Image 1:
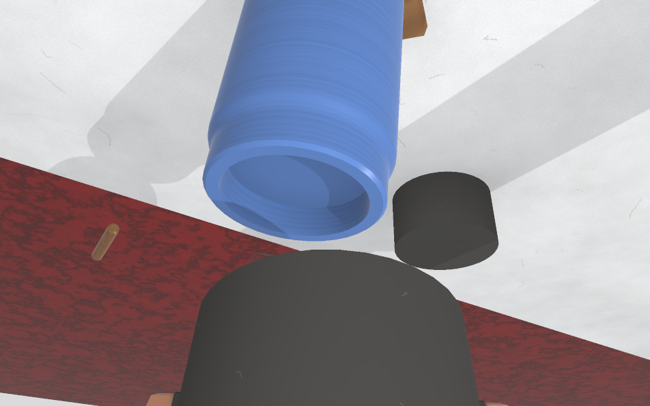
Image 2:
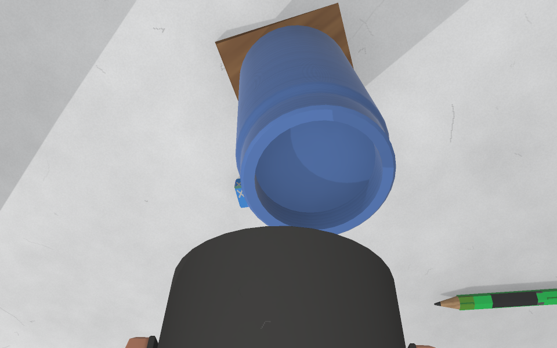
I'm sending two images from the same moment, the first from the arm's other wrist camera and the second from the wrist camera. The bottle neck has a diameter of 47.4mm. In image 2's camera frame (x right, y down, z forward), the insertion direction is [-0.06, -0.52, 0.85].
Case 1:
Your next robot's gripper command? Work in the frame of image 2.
Swing the held cap's rear end 7 degrees right and 13 degrees closer to the camera, pivoting on its leading end. Move the held cap 14.4 mm right and 7.4 mm closer to the camera. Then guide it straight on.
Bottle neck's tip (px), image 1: (294, 200)
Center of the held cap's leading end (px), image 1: (330, 332)
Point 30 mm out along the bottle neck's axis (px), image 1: (275, 312)
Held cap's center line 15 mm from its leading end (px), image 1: (328, 404)
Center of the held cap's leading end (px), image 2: (282, 292)
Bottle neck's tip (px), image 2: (318, 179)
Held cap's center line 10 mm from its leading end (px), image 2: (282, 332)
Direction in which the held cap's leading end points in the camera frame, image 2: [0.03, -0.71, 0.70]
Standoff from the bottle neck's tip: 36.1 mm
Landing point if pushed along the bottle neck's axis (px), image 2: (275, 206)
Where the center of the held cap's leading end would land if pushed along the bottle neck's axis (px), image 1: (346, 184)

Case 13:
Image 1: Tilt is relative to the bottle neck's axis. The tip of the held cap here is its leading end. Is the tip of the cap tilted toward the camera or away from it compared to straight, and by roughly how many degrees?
Away from the camera, 14°

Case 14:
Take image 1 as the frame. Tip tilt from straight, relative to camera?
14° away from the camera.
